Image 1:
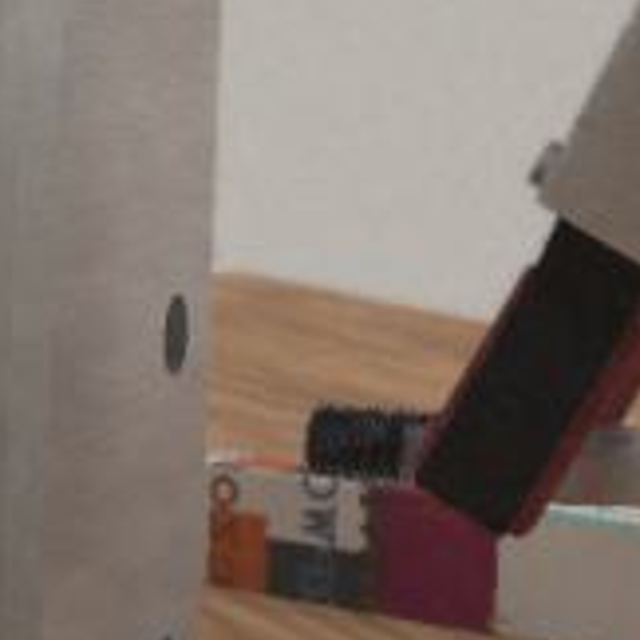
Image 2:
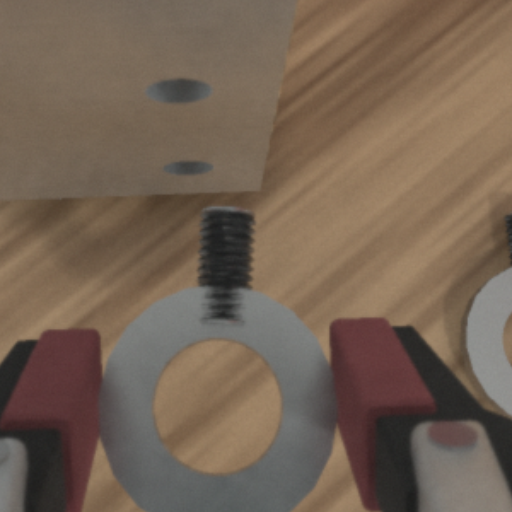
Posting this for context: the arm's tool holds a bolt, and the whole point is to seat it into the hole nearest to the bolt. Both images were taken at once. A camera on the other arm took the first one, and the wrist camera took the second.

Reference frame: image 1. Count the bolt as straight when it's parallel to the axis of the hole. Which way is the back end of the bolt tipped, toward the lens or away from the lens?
Toward the lens
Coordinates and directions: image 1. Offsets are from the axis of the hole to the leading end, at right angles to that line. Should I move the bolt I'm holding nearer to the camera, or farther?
I should move it nearer.
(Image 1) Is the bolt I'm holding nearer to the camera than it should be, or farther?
It's farther than it should be.
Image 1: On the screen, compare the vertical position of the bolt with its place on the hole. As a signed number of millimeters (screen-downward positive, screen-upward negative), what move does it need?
-9.9 mm
